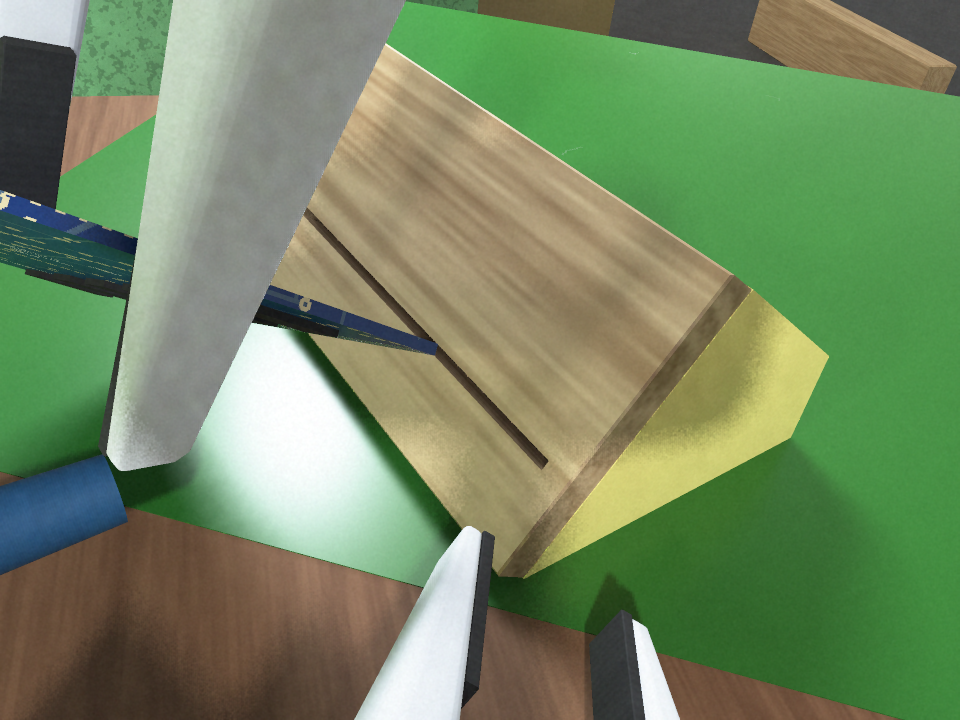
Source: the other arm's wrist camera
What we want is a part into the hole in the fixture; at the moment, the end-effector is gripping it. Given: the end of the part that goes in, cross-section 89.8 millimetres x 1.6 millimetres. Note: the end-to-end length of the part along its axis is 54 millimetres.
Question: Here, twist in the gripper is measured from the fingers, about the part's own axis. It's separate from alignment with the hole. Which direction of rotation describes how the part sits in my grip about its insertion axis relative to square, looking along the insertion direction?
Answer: Counterclockwise
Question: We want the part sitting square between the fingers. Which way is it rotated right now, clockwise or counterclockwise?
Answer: Right now it's rotated counterclockwise, by 28°.
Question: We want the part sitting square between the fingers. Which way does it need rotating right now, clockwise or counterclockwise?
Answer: It needs rotating clockwise, by 28°.
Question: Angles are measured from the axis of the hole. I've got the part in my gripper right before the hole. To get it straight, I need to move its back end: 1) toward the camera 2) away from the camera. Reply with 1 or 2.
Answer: 1
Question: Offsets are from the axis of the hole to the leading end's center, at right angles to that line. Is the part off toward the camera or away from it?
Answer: away
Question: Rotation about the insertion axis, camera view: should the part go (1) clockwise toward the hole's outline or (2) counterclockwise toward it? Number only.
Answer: 1
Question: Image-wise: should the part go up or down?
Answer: Up
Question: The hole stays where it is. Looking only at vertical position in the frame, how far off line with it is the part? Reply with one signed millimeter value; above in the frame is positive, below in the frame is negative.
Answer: -9.9 mm
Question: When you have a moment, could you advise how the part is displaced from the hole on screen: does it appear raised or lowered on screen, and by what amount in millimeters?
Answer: Lowered, 9.9 mm
